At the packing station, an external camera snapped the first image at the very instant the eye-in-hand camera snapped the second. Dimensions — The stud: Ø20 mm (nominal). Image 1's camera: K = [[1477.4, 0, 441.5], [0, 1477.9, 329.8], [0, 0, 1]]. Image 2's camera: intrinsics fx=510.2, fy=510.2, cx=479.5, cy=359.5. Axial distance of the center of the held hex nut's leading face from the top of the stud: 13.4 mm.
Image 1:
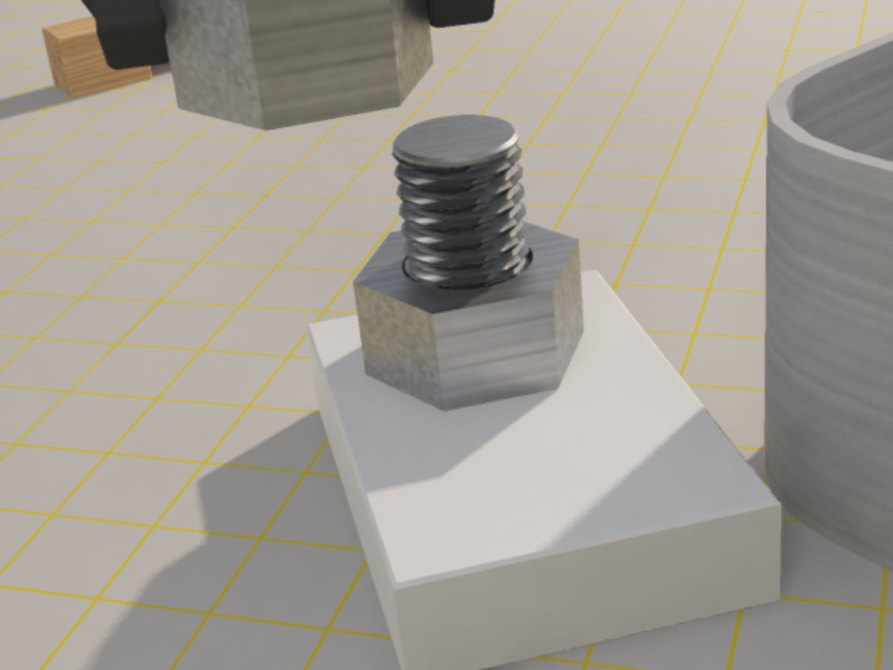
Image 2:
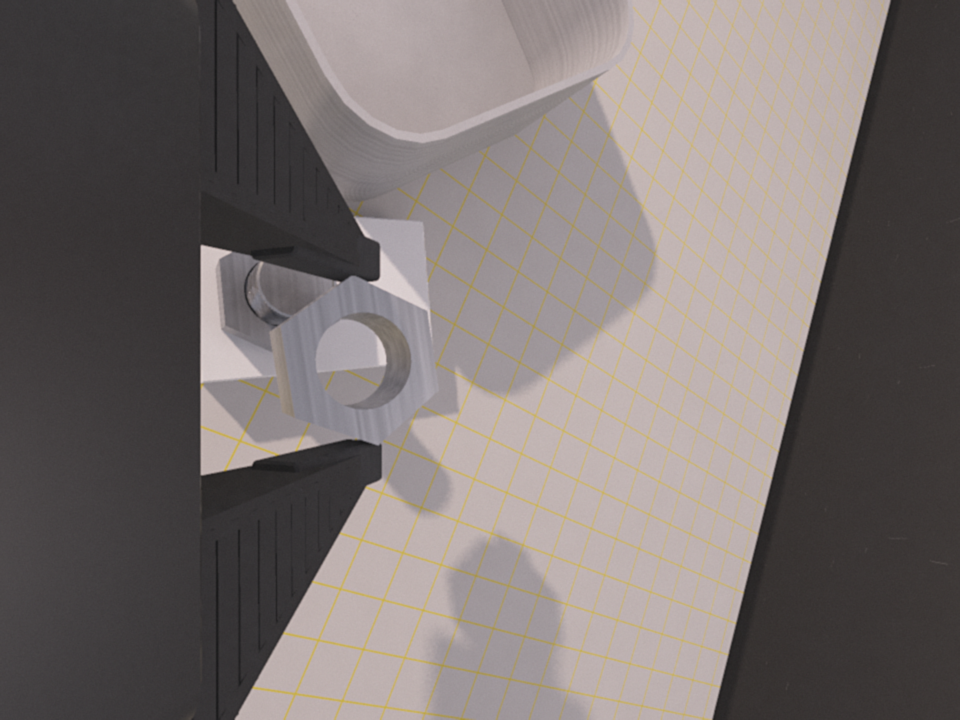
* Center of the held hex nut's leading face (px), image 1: (308, 87)
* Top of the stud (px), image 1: (455, 135)
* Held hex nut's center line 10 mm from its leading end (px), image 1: (299, 17)
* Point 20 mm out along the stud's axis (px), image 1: (442, 5)
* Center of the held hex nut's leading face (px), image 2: (345, 362)
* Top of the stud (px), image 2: (297, 281)
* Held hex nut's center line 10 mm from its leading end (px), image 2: (356, 361)
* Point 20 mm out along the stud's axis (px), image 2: (315, 267)
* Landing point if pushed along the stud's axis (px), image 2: (330, 362)
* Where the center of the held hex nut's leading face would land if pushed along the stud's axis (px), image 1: (321, 175)
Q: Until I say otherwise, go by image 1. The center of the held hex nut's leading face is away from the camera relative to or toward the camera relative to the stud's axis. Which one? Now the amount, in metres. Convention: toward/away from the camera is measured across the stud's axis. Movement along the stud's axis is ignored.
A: Toward, 0.0101 m
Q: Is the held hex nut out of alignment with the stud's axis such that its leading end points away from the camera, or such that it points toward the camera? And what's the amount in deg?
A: Toward, 1°
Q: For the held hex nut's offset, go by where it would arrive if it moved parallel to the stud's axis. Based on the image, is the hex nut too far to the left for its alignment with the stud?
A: Yes
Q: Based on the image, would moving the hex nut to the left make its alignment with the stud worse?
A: Yes
